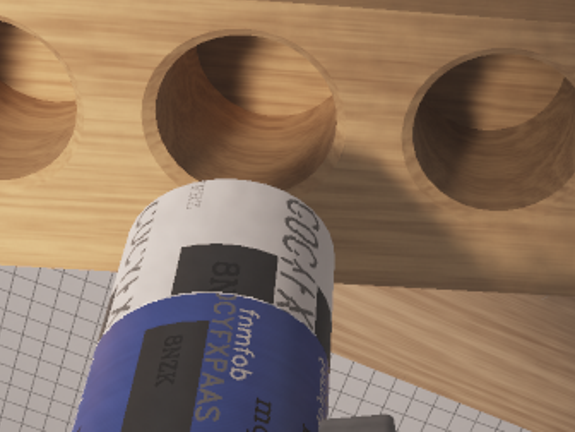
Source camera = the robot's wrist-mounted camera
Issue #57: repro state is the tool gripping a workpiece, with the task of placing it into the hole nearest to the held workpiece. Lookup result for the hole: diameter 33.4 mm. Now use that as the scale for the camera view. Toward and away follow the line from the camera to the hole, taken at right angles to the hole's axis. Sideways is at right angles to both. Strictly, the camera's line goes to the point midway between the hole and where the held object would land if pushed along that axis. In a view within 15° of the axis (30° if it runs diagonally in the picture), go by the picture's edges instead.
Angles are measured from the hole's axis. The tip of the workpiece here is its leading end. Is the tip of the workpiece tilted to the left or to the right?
The tip is tilted to the left.

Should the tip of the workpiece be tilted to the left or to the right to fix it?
The tip should be tilted to the right.

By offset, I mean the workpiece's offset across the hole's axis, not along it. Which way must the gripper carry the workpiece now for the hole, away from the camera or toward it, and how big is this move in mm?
Toward the camera, 8.7 mm.

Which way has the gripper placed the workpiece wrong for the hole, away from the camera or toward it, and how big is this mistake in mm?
Away from the camera, 8.7 mm.

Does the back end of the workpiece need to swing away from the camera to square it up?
No

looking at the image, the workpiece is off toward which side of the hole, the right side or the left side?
the right side
